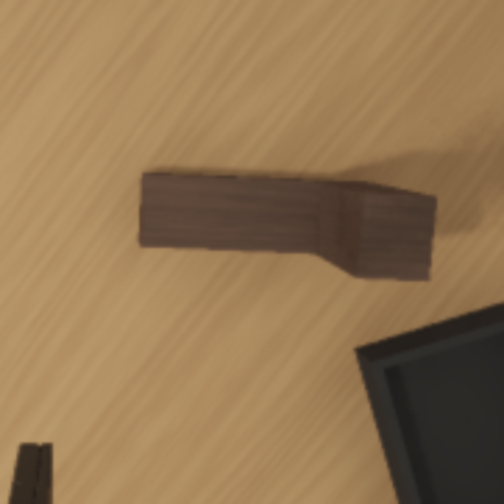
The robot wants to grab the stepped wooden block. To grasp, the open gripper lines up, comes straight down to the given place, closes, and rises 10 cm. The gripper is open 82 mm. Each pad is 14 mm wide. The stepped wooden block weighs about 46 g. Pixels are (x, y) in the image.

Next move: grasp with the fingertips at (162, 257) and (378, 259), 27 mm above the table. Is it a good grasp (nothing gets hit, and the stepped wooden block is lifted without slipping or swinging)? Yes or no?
No
